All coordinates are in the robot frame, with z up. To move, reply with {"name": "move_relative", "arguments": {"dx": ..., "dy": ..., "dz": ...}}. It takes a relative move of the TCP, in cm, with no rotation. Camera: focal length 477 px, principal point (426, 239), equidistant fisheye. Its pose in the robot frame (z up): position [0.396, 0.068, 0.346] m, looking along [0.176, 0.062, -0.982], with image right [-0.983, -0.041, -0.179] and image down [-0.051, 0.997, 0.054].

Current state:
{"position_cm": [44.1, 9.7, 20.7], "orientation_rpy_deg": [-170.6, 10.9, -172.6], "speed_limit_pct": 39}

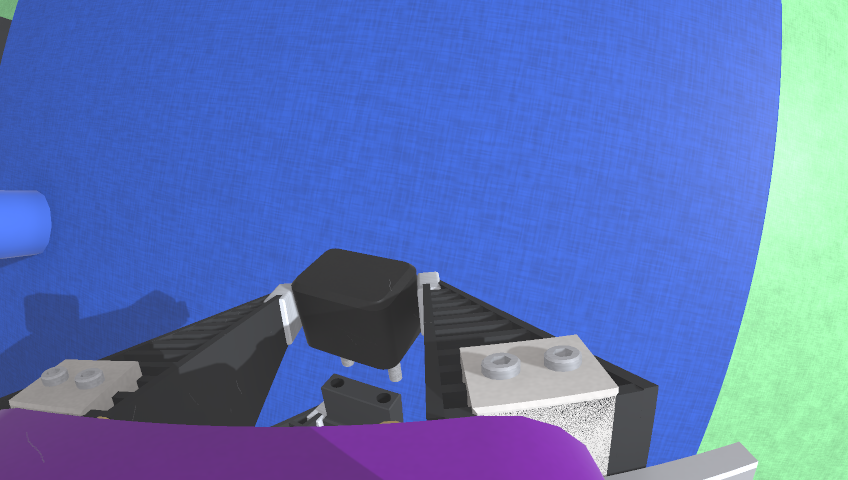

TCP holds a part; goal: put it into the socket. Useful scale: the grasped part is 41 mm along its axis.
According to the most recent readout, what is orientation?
[-170.6, 10.9, -172.6]
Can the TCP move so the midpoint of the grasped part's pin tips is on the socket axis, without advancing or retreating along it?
{"name": "move_relative", "arguments": {"dx": 0.4, "dy": 0.1, "dz": 0.2}}
